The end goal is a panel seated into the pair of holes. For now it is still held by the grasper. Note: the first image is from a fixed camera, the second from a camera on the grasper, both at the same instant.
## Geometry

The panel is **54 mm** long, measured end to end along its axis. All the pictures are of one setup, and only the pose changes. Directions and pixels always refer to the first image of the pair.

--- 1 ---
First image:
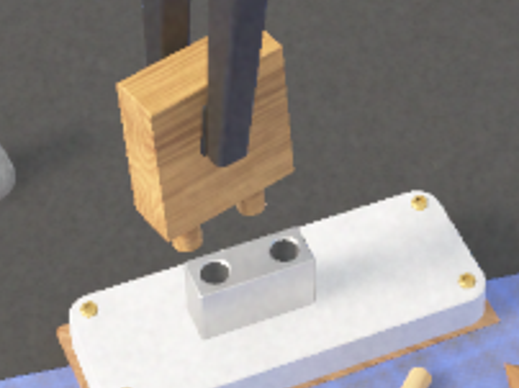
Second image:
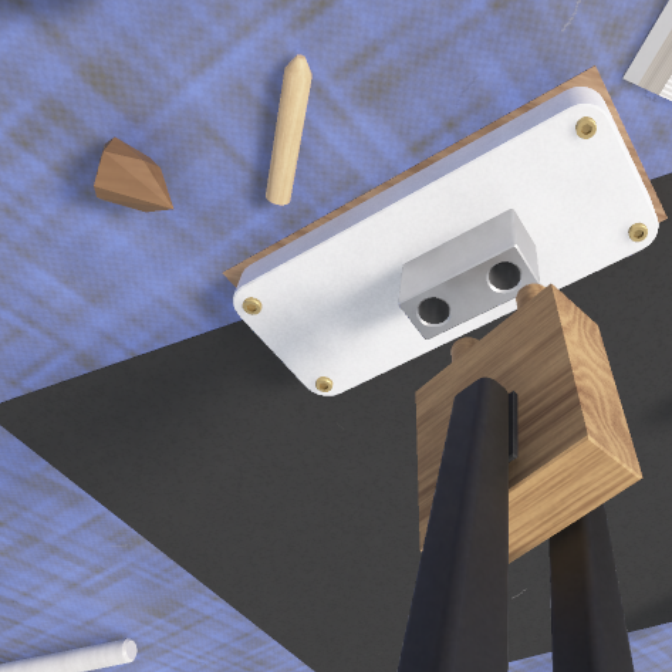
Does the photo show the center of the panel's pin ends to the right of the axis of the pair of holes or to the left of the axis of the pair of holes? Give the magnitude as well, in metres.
left, 0.0072 m
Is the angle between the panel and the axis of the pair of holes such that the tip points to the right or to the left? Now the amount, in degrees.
right, 3 degrees
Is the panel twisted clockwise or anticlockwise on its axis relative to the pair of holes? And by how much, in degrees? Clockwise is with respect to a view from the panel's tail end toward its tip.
anticlockwise, 14 degrees
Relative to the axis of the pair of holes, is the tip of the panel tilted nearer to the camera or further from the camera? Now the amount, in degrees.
nearer, 2 degrees
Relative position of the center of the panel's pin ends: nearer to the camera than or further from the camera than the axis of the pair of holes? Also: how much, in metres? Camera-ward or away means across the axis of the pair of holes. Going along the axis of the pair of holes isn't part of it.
nearer, 0.0027 m

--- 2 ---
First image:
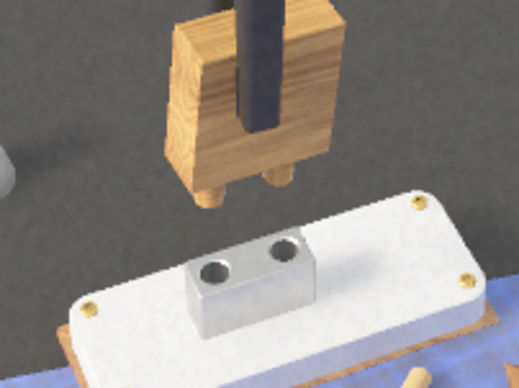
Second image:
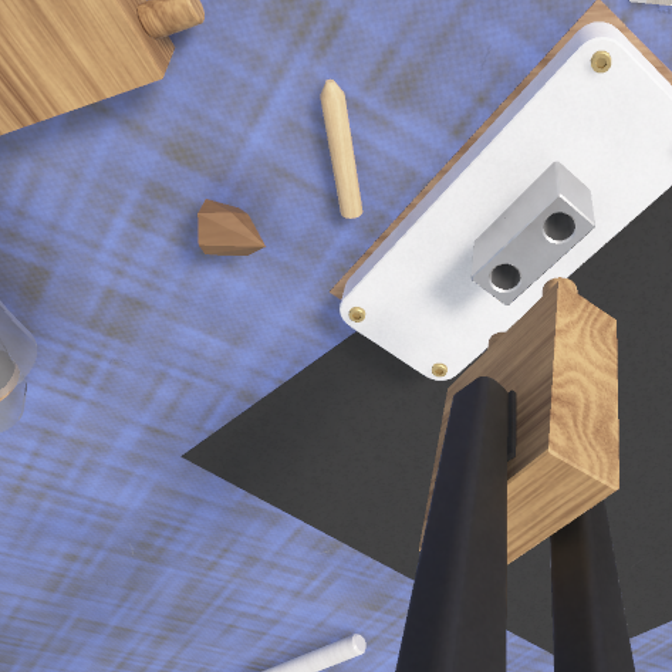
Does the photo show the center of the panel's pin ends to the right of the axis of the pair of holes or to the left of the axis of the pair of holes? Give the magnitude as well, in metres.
left, 0.0010 m
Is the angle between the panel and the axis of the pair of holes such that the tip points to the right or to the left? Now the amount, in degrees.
left, 5 degrees
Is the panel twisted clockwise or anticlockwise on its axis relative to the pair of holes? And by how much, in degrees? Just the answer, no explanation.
anticlockwise, 5 degrees
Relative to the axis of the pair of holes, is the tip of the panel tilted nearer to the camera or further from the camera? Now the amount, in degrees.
nearer, 2 degrees
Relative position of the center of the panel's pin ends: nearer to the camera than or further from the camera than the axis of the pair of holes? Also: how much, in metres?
nearer, 0.0029 m
